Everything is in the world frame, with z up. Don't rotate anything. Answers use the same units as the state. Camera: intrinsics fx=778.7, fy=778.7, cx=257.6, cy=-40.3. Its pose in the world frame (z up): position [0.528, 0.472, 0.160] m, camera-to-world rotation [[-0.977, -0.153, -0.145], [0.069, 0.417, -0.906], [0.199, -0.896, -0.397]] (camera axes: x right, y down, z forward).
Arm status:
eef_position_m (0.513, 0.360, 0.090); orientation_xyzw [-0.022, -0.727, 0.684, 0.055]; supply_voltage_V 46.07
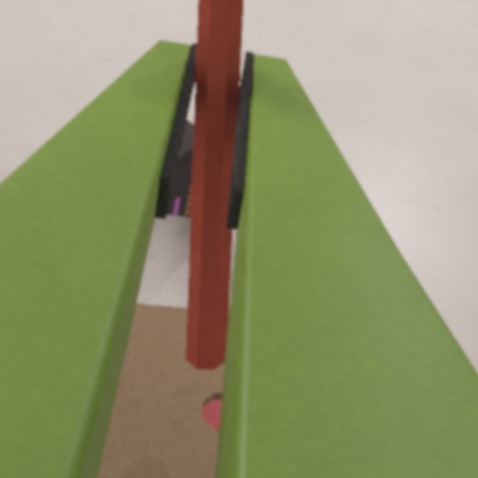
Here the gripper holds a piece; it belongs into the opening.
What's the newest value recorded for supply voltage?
46.07 V
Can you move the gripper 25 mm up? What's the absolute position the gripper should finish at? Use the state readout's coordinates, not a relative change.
(0.513, 0.360, 0.115)
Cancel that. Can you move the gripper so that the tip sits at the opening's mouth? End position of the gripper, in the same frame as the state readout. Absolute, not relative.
(0.507, 0.361, 0.077)
